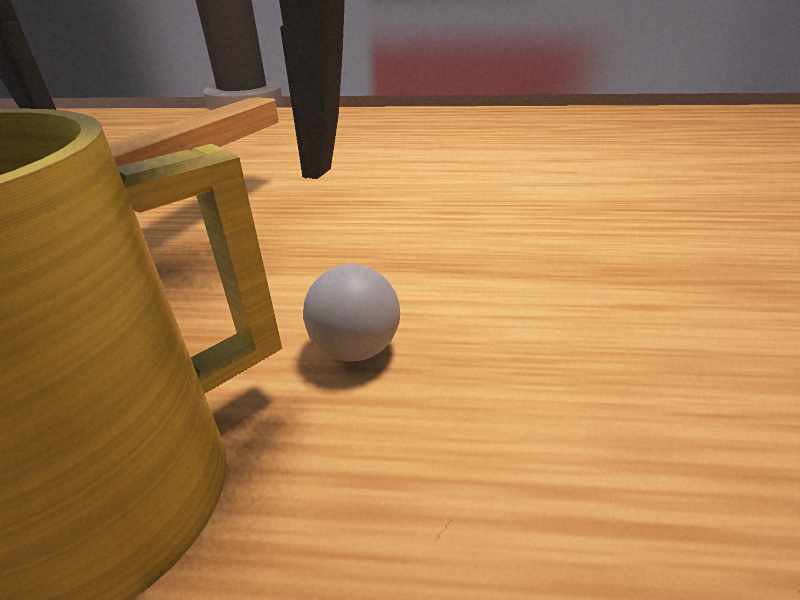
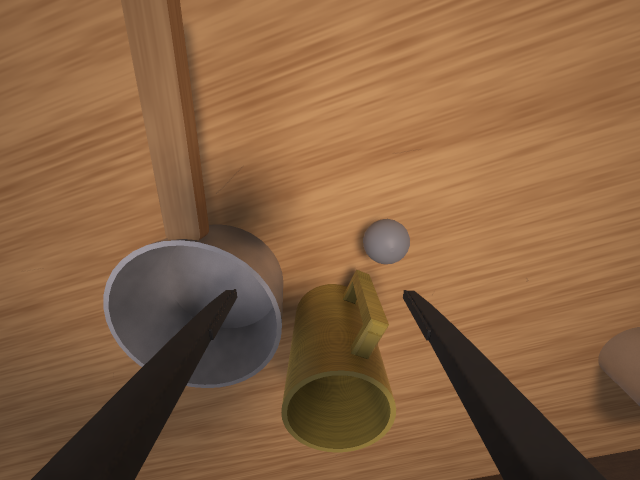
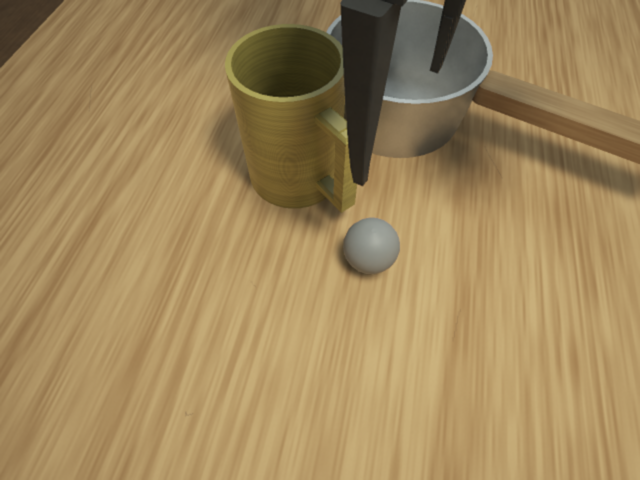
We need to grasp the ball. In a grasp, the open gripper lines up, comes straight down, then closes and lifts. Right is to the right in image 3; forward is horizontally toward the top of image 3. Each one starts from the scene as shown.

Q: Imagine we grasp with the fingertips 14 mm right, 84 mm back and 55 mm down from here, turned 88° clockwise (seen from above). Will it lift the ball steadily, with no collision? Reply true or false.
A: false

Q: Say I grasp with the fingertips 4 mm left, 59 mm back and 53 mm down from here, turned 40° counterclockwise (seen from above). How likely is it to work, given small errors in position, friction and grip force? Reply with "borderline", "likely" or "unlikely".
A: borderline

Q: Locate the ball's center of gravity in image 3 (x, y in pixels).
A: (371, 245)
